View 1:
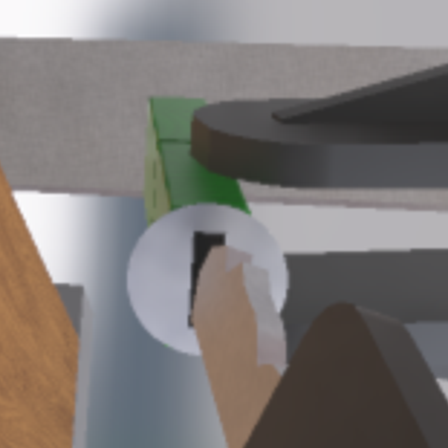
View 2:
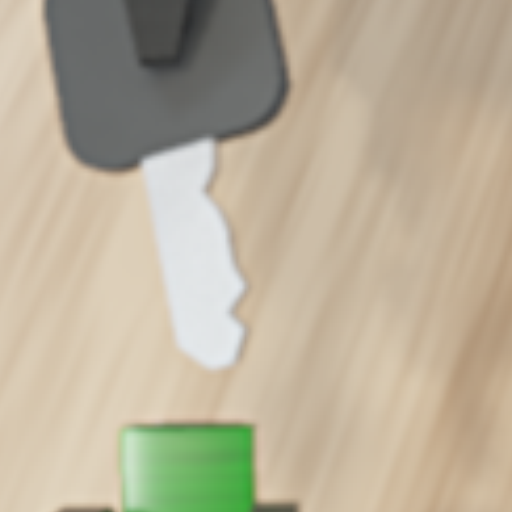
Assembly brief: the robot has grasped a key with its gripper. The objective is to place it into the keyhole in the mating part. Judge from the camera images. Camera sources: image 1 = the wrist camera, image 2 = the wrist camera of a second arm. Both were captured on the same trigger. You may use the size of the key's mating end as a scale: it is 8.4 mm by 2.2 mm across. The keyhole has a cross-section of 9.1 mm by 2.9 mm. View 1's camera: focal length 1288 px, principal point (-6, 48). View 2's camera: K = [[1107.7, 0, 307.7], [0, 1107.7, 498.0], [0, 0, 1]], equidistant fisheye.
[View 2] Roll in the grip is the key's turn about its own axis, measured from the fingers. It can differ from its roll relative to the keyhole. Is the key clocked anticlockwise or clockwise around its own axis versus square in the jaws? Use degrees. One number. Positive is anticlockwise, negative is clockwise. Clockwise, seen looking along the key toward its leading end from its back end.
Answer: -19

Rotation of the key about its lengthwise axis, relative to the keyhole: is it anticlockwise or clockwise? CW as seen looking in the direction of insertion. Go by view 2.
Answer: Clockwise

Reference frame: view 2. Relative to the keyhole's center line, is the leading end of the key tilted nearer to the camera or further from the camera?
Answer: Further

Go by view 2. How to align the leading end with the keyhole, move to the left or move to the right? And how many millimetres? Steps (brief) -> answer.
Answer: Leading end at (225, 365), keyhole at (189, 428)
Gap along the axis ≈ 6.4 mm
Pushed straight in, it lands at (226, 427)
Its miss has a component of 36.6 px to the right
Scale that way ≈ 9.72 px/mm
Offset = 36.6 / 9.72 = 3.8 mm
Answer: Left, 3.8 mm

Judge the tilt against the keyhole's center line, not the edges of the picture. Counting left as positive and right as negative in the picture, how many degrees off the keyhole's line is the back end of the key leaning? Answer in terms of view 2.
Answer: 11°

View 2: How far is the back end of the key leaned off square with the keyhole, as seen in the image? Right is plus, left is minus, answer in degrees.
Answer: -11°
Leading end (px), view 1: (218, 263)
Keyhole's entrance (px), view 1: (206, 280)
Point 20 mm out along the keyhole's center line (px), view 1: (229, 371)
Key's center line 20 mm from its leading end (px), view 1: (266, 405)
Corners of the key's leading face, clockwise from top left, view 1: (212, 247), (236, 255), (223, 279), (199, 271)
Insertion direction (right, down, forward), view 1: [0.08, -0.17, 0.98]
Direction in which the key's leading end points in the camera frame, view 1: [-0.01, -0.34, 0.94]
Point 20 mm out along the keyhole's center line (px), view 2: (187, 239)
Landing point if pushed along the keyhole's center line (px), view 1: (211, 240)
